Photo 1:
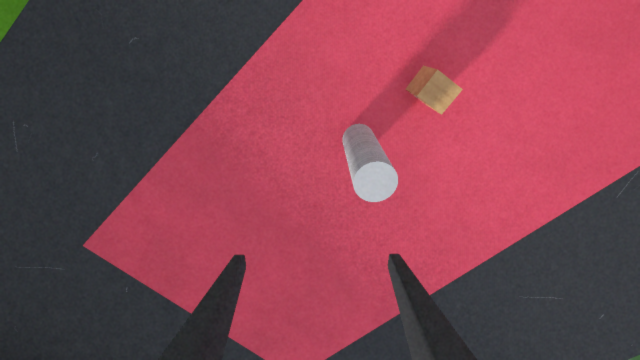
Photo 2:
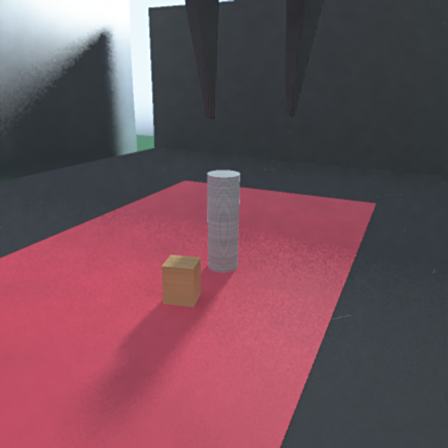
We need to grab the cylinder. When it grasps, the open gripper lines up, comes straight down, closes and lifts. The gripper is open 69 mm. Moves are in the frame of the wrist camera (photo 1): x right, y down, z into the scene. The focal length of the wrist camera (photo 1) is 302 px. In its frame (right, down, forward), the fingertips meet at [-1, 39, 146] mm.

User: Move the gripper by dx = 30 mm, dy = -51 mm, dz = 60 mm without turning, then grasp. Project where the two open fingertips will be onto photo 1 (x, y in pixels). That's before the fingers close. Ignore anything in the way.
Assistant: [311, 162] and [411, 161]

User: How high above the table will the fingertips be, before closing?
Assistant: 46 mm

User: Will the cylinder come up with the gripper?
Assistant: Yes
